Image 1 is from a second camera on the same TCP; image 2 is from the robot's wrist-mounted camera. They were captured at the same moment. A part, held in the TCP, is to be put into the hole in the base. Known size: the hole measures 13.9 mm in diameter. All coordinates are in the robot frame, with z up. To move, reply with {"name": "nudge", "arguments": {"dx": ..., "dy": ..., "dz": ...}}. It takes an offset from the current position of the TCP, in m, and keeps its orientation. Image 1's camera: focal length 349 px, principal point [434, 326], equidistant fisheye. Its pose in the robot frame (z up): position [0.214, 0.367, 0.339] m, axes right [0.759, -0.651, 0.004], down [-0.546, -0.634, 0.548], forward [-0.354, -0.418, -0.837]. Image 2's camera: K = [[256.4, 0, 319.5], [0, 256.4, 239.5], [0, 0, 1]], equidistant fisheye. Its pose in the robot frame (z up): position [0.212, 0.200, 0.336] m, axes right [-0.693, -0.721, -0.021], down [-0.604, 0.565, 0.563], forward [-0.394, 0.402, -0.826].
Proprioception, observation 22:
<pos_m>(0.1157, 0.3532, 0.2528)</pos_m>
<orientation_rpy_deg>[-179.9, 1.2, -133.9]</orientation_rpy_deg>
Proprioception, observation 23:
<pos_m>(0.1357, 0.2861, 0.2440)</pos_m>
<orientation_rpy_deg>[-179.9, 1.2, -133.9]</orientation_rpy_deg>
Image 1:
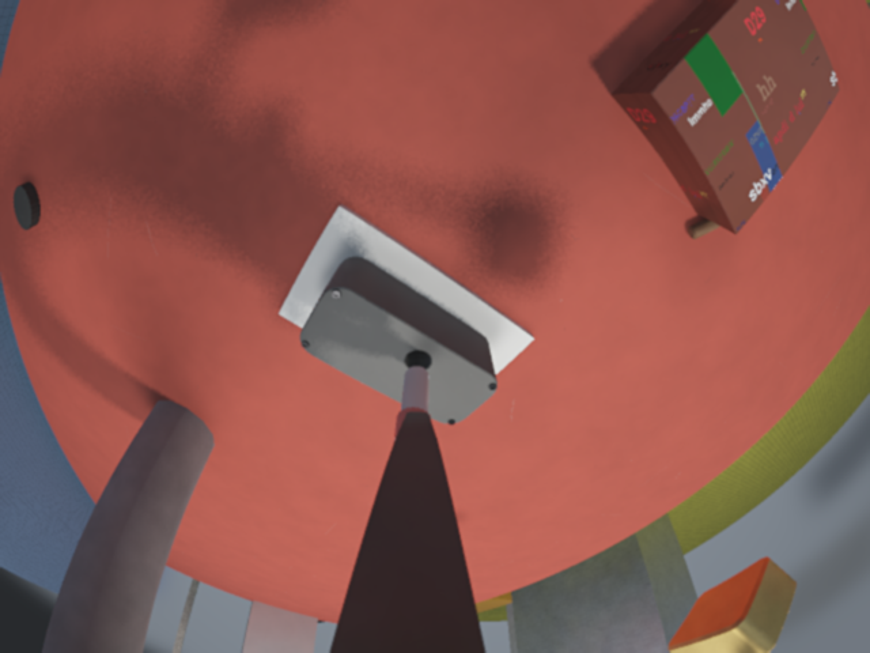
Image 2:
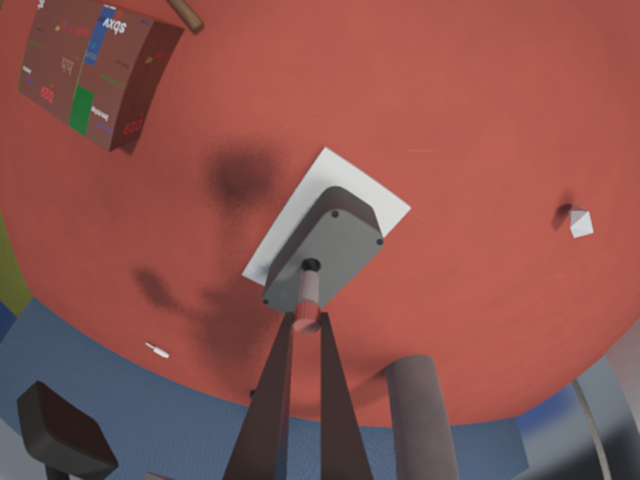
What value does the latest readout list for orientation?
[-179.9, 1.2, -133.9]

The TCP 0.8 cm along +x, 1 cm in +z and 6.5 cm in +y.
{"name": "nudge", "arguments": {"dx": 0.0080, "dy": 0.0650, "dz": 0.0100}}
